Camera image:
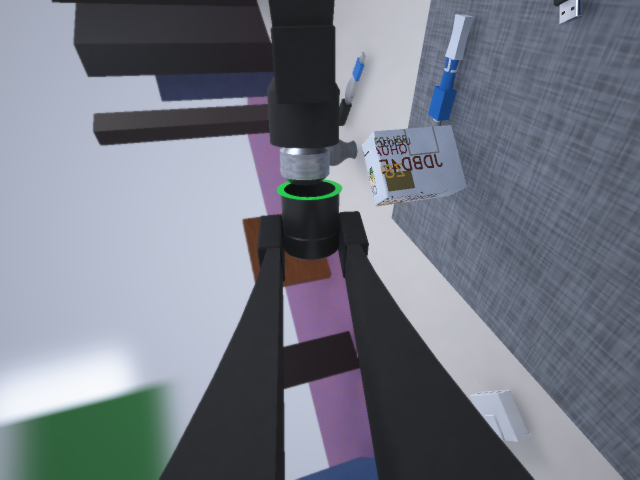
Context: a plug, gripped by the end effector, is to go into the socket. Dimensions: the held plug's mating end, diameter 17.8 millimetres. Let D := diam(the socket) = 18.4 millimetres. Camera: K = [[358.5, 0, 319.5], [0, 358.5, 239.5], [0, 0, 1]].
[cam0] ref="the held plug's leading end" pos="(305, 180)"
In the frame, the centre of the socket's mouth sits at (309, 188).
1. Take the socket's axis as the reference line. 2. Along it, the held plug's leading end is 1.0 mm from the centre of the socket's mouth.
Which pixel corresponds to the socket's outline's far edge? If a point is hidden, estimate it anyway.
(309, 180)

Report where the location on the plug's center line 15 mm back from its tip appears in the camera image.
(304, 139)

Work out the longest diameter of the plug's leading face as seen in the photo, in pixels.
33

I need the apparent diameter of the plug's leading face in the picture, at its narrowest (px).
9

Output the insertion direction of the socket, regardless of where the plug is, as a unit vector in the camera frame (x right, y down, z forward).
[0.02, 0.89, 0.46]

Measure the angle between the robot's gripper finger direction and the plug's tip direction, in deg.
3

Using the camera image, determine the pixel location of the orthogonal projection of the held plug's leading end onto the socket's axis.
(309, 185)

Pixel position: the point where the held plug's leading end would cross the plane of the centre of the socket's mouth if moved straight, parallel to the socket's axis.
(305, 183)

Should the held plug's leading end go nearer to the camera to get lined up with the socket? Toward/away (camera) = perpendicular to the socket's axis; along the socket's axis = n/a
yes

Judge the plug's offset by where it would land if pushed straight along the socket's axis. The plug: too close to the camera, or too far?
Too far
